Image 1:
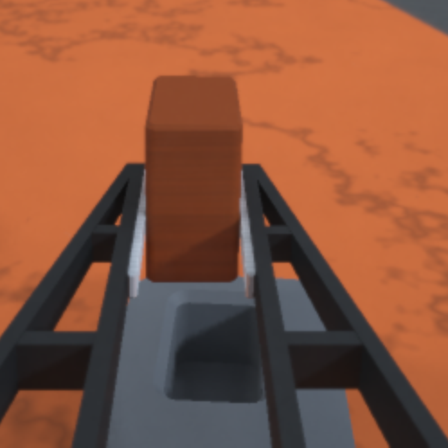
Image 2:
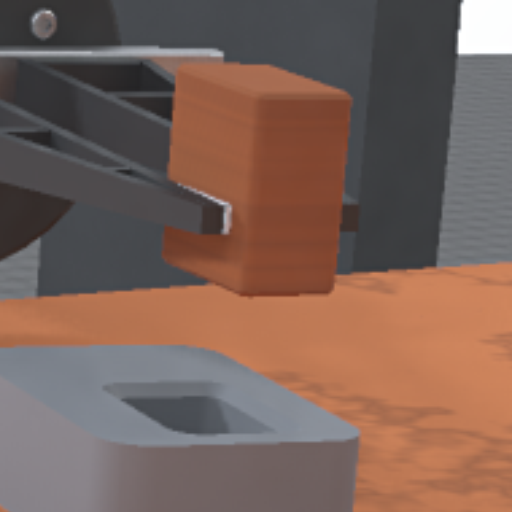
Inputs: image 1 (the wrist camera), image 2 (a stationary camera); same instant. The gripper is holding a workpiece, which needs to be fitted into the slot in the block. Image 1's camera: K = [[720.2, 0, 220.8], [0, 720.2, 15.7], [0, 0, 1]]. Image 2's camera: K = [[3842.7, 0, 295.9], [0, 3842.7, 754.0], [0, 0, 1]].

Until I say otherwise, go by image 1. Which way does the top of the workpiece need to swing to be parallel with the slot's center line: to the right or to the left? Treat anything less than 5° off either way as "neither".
neither

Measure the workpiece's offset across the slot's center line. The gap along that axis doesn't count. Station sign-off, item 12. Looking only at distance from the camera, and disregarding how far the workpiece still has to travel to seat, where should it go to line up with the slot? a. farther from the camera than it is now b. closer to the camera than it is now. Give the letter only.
b

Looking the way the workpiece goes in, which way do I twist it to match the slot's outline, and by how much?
Clockwise, 4°

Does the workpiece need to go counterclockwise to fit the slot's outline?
No
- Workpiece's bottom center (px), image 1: [192, 243]
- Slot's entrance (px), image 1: [215, 340]
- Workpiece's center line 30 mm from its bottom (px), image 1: [194, 101]
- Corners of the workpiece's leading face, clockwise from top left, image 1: [157, 210], [228, 211], [234, 282], [149, 282]
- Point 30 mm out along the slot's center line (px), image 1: [219, 205]
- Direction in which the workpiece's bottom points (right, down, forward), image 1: [-0.02, 0.97, 0.24]
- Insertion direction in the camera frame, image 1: [-0.02, 0.97, 0.24]
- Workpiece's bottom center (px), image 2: [246, 277]
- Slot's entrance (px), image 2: [201, 407]
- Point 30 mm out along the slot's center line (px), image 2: [216, 215]
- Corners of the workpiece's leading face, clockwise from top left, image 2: [163, 261], [249, 259], [331, 294], [243, 297]
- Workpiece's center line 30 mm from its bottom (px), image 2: [263, 82]
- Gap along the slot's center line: 20.7 mm
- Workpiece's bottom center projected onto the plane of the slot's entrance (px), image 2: [235, 408]
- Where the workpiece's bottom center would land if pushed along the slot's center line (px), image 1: [190, 334]
